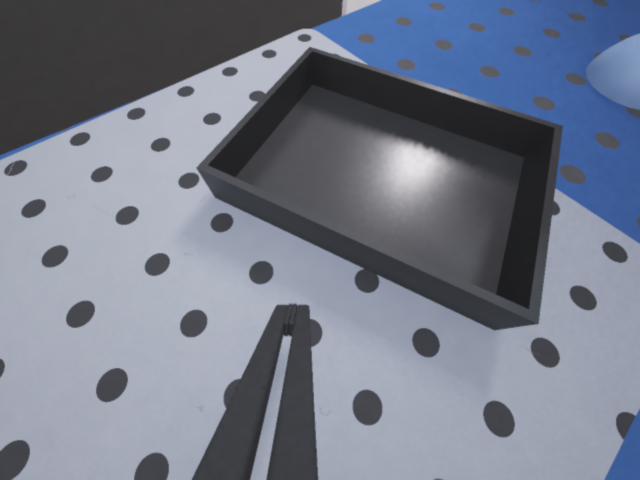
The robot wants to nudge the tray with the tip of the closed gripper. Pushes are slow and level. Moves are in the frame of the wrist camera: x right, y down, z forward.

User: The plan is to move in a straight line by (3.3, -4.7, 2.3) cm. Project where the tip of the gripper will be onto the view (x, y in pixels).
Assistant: (360, 206)

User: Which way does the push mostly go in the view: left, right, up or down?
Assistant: up

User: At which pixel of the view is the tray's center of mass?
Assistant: (382, 169)

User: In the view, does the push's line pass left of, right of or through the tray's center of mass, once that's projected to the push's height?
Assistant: Through it

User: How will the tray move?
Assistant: It slides along with almost no turn.
